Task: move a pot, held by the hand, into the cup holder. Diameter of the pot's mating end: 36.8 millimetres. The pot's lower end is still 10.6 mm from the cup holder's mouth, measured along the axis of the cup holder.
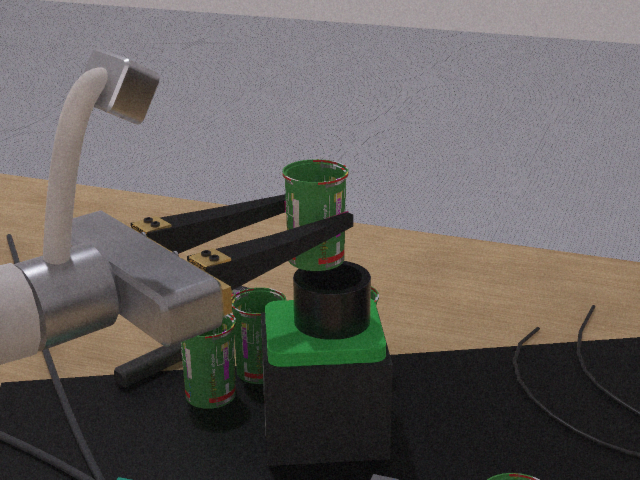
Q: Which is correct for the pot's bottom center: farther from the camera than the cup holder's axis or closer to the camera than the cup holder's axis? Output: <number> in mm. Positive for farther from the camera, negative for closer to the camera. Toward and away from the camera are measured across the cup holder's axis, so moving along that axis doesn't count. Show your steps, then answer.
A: Bottom at [316, 258], cup holder at [332, 276]
Gap along the axis ≈ 10.6 mm
Pushed straight in, it lands at [316, 273]
Its miss has a component of 3.3 px farther from the camera
Scale that way ≈ 0.68 px/mm
Offset = 3.3 / 0.68 = 4.9 mm
Answer: 4.9

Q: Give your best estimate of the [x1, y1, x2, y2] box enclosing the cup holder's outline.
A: [302, 263, 362, 290]

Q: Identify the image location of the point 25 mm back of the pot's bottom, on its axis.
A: [315, 223]

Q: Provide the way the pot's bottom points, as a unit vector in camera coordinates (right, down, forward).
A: [0.01, 0.91, 0.42]

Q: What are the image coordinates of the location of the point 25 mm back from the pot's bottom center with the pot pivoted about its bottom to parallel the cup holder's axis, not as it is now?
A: [315, 223]

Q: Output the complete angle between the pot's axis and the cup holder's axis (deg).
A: 0
